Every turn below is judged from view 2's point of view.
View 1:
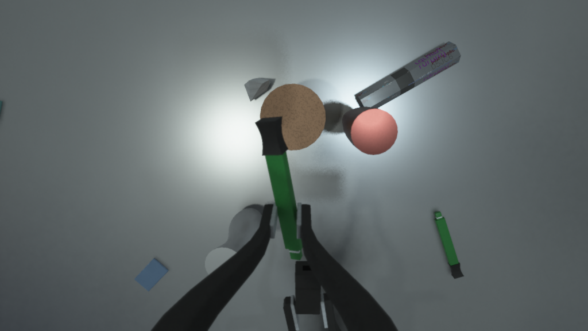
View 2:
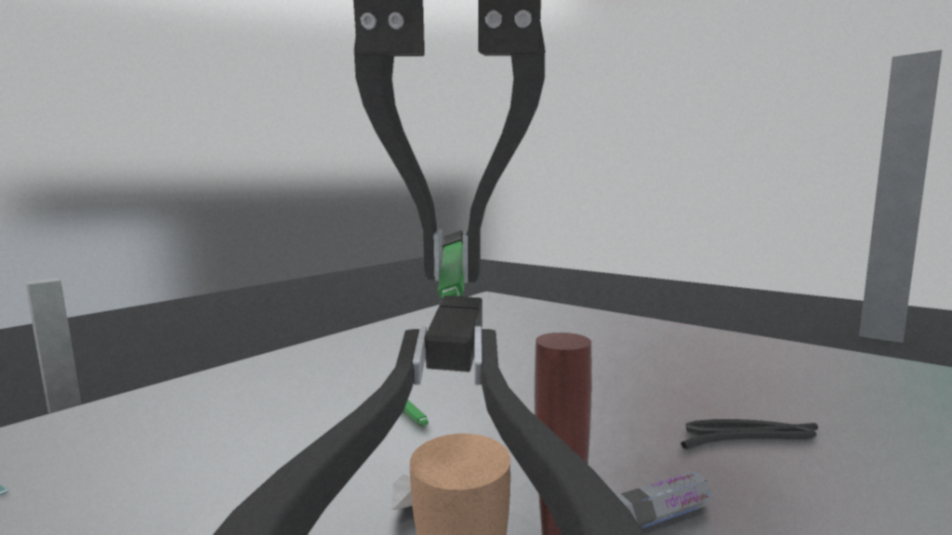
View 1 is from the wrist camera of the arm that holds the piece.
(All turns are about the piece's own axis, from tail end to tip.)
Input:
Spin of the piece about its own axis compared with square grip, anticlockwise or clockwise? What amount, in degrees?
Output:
20 degrees anticlockwise
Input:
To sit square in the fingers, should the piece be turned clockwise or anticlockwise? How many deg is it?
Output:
20 degrees clockwise
